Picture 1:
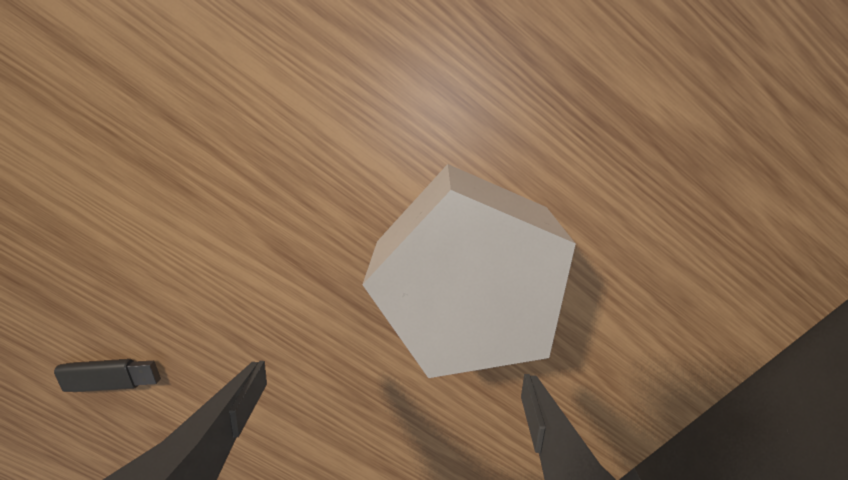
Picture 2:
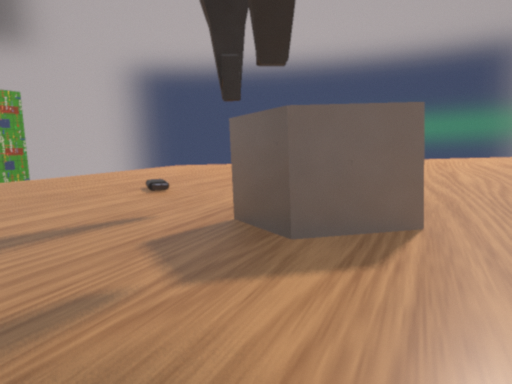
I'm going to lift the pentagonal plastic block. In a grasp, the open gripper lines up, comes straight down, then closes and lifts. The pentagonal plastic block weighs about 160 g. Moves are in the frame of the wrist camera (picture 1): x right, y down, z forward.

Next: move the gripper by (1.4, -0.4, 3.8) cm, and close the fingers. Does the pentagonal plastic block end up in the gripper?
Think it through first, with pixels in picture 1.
Open fingertips: (328, 337) and (535, 347)
Their height above the table: 2.2 cm
Way in: clear.
The fingers overlap it by 2.3 cm from their tips.
They only catch its edge, so the first finger pushes it aside.
Answer: No

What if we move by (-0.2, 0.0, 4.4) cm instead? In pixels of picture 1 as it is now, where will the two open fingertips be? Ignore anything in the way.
(295, 343) and (496, 353)

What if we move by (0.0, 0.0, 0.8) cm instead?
(273, 366) and (517, 378)

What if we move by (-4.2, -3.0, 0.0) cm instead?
(151, 290) and (405, 302)
